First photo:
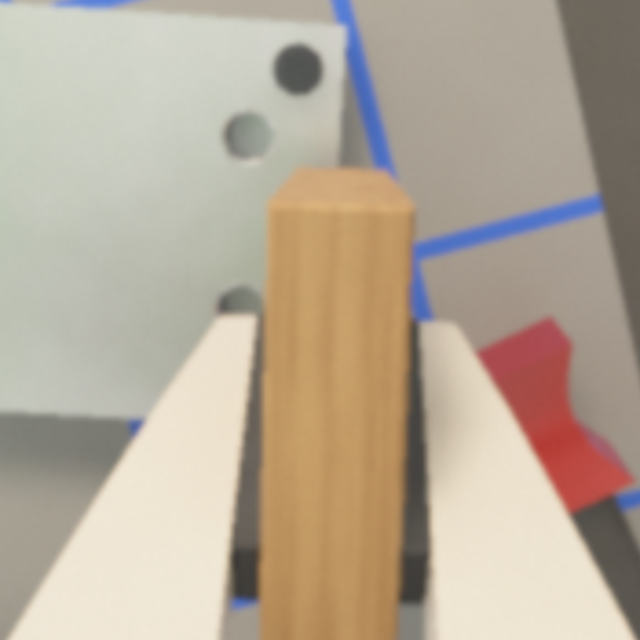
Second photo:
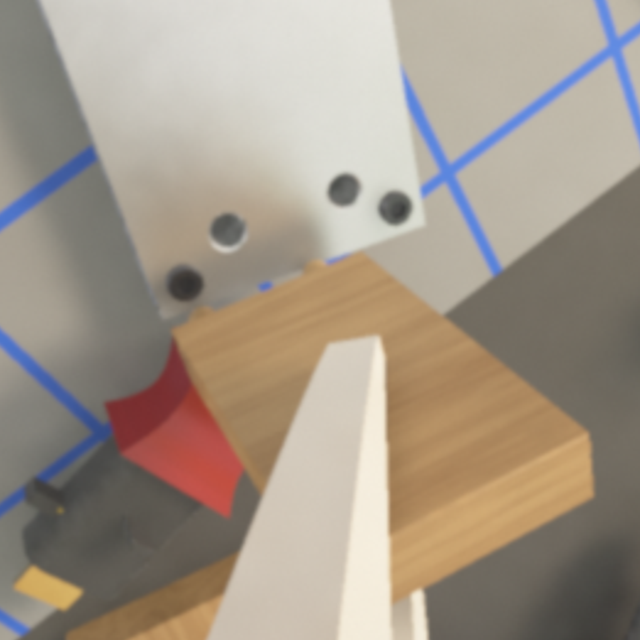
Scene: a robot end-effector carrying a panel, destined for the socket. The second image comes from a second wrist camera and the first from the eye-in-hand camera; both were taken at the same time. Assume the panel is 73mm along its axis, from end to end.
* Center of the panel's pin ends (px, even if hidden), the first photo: (338, 303)
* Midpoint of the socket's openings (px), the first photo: (244, 224)
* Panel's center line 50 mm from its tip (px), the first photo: (336, 383)
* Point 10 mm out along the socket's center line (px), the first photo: (238, 234)
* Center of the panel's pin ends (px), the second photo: (259, 294)
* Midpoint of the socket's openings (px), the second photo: (287, 211)
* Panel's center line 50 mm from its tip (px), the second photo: (382, 434)
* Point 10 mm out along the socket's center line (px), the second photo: (307, 230)
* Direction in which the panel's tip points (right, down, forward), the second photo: [-0.45, -0.48, 0.75]
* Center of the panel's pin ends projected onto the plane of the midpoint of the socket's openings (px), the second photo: (256, 292)
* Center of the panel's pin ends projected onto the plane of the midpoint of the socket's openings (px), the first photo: (338, 301)
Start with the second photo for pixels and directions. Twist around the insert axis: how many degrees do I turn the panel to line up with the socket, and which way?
2°, clockwise
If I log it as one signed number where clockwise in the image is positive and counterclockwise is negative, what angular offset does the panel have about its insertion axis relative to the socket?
-2°
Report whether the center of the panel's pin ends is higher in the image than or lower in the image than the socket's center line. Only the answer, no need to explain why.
Lower
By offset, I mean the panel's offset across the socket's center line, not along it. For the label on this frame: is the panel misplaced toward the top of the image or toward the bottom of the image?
Bottom
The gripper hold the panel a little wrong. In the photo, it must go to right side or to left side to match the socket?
Right side
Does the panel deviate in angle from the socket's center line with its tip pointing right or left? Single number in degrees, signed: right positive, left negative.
-2
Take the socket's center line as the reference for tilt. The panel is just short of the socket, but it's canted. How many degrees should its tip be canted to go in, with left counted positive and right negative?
-2°
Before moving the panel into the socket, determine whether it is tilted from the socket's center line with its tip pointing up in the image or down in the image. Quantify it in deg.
0°
